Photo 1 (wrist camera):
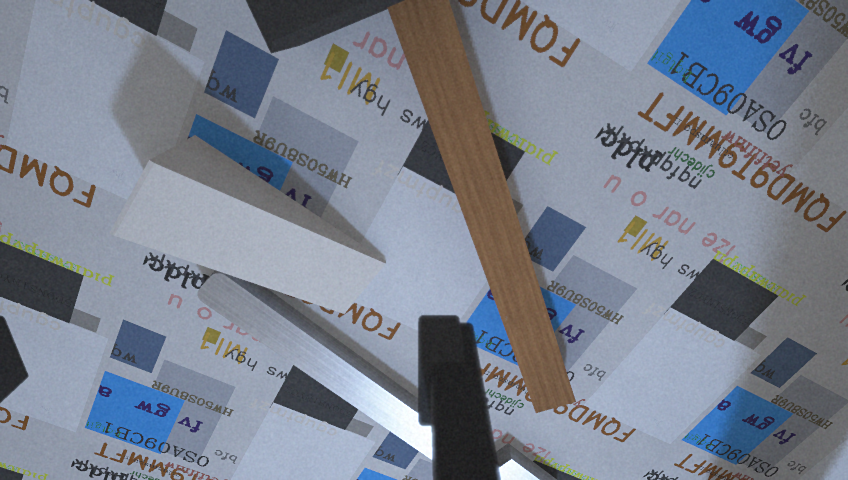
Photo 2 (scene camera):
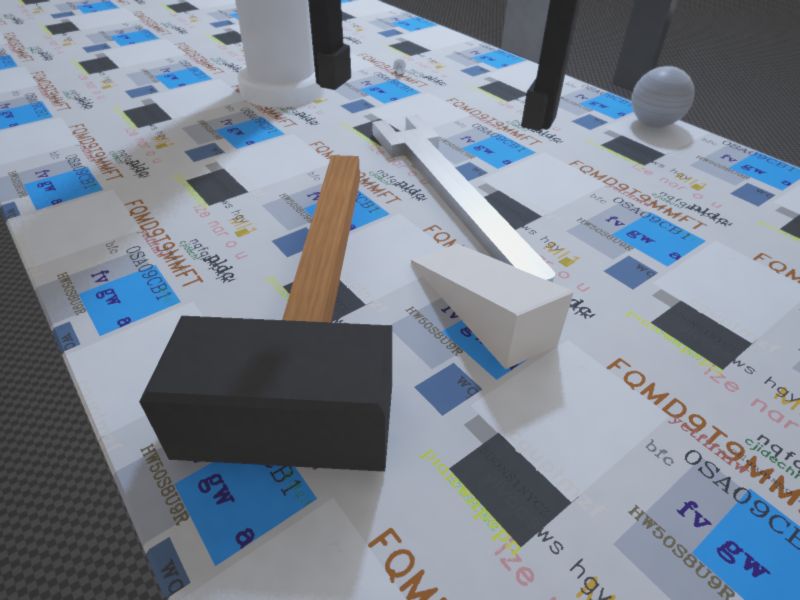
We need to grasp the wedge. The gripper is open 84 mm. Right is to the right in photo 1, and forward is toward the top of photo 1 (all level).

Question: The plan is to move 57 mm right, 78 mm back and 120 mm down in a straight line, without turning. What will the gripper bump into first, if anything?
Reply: The mallet
